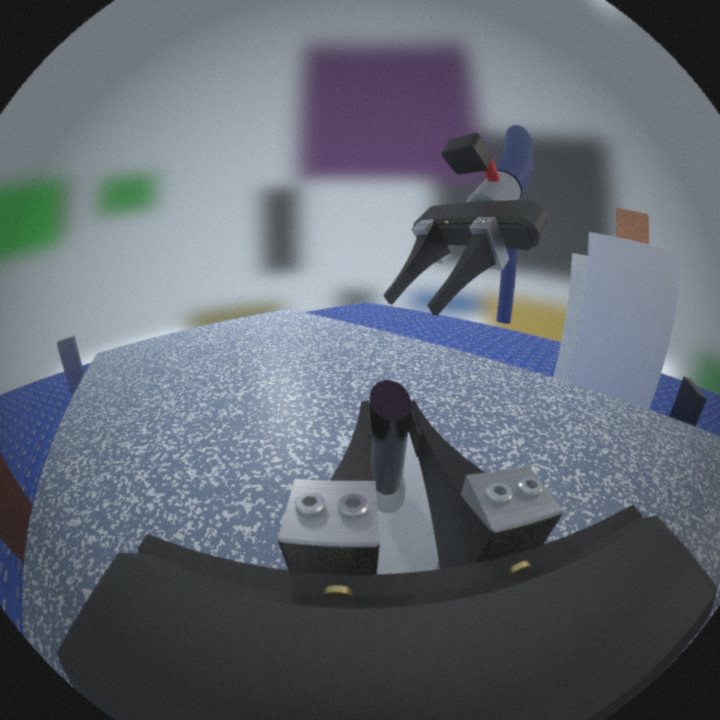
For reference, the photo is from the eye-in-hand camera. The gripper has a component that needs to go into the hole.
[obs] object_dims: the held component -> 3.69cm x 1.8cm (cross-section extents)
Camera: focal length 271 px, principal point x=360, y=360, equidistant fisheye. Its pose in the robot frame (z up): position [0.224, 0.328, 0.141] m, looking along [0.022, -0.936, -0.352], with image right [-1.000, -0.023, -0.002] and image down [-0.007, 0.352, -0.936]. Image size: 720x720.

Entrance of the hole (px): x=386, y=485
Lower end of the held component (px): x=385, y=469
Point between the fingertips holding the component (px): x=387, y=410
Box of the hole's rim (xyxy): [366, 461, 406, 512]
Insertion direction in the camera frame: [0.00, 0.94, 0.35]
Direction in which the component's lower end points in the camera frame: [0.00, 0.94, 0.35]
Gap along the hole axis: 14.8 mm
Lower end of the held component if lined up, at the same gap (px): x=387, y=466
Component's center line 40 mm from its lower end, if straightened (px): x=389, y=403
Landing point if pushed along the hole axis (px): x=384, y=487

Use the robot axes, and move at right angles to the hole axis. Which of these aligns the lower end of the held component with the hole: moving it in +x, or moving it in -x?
-x

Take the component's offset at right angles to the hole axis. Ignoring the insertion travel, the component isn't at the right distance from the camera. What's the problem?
It's too close to the camera.

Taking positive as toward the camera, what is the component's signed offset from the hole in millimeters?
+2.1 mm

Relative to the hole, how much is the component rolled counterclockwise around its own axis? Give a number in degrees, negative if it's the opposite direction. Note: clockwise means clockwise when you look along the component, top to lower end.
0

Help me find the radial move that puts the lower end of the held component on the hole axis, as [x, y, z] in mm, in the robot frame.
[-1.4, -2.0, 0.0]

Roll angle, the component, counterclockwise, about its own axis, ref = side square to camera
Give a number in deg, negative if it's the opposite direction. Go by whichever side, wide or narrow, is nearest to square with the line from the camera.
6

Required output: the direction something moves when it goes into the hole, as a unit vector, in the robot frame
[0.00, 0.00, -1.00]
